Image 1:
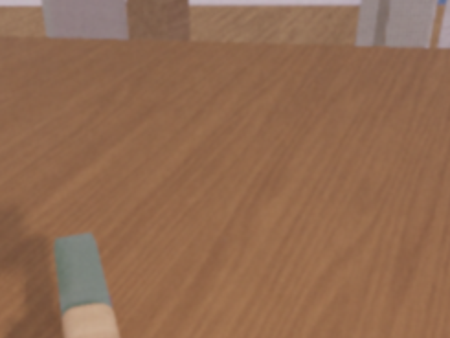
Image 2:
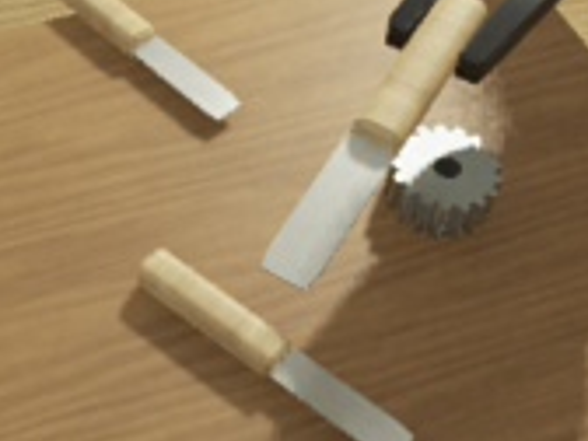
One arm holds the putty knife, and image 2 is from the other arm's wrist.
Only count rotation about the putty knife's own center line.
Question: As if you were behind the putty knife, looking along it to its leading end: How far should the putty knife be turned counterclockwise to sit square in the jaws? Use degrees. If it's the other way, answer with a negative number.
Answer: -4
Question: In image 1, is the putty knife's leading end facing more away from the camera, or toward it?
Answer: away
